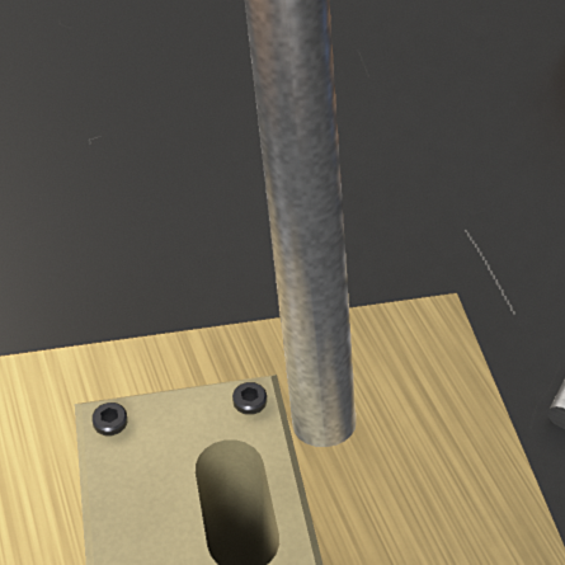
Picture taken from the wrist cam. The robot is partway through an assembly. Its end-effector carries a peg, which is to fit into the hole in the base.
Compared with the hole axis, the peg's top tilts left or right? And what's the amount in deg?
6 deg left
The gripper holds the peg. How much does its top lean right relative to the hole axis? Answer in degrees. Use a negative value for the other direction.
-6
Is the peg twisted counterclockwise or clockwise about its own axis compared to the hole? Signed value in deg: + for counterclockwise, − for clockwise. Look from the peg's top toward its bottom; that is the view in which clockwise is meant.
-10
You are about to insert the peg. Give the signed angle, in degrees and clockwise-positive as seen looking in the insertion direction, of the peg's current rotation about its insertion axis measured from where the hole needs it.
+10°
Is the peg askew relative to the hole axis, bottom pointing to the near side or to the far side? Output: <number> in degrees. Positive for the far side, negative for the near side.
-7
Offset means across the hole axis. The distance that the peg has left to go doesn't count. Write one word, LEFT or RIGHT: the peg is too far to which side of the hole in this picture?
RIGHT
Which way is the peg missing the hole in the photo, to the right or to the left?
It's missing it to the right.
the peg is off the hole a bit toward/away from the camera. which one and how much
away, 10 mm
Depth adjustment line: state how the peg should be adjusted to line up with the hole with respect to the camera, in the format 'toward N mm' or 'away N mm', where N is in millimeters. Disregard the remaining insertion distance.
toward 10 mm
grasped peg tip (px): [322, 392]
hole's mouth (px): [236, 503]
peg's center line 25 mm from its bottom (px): [310, 257]
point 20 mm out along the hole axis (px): [233, 422]
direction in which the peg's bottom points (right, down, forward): [0.09, 0.81, 0.58]
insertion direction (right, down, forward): [0.00, 0.73, 0.69]
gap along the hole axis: 14 mm
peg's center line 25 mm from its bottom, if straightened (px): [329, 273]
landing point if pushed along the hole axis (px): [319, 449]
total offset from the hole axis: 16 mm
